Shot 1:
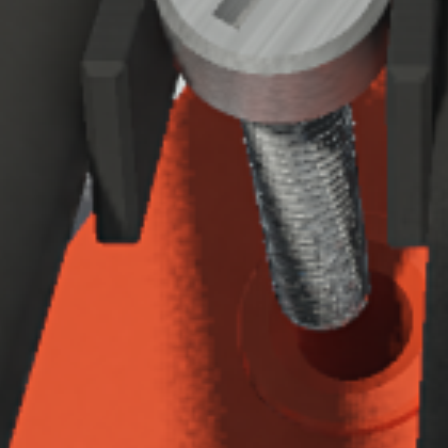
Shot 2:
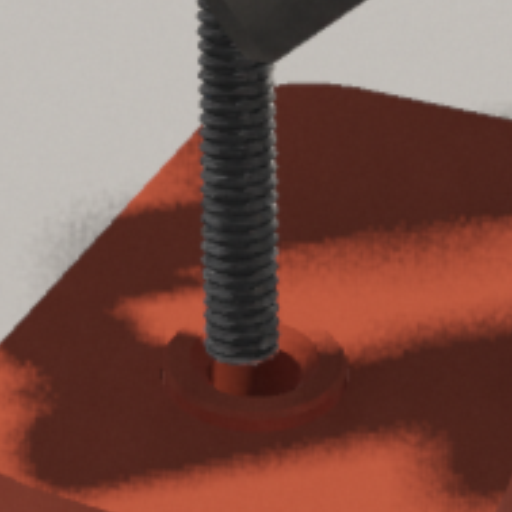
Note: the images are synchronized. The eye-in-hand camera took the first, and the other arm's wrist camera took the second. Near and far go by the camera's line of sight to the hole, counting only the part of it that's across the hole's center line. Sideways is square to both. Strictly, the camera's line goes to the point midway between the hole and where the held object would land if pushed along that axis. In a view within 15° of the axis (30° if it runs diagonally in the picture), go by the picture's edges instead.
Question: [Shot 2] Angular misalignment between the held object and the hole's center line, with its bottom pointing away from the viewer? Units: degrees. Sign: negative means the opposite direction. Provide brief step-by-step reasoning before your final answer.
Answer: If it were straight, the held object would be seen about 55° from end-on
It's seen about 63° from end-on
Its tail end leans 63 - 55 = 8° away from the viewer, so its bottom points toward the viewer
Answer: -8
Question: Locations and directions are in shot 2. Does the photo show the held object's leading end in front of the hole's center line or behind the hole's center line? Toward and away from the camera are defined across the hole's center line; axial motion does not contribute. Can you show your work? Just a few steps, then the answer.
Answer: Shot 2: bottom at (242, 349), hole at (254, 357)
Shot 1: bottom at (322, 288), hole at (349, 315)
Let g be the gap along the axis, d the offset away from shot 2's camera, and s the offset to the right in shot 2
s ≈ -1.0 mm
In shot 2 it looks 0.5 mm out along the axis: 0.82 g + 0.58 d = 0.5
In shot 1 it looks 2.3 mm out along the axis: 0.41 g - 0.53 d - 0.74 s = 2.3
Solving: g = 1.7 mm, d = -1.6 mm
Answer: in front
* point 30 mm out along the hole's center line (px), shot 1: (240, 101)
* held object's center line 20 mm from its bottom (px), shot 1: (301, 149)
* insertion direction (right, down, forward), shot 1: [0.12, 0.46, 0.88]
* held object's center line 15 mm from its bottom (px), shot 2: (238, 169)
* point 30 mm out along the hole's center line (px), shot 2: (255, 15)
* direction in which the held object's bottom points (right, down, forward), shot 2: [0.03, 0.98, 0.21]
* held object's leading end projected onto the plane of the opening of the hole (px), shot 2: (242, 369)
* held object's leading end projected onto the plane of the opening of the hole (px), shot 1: (328, 298)
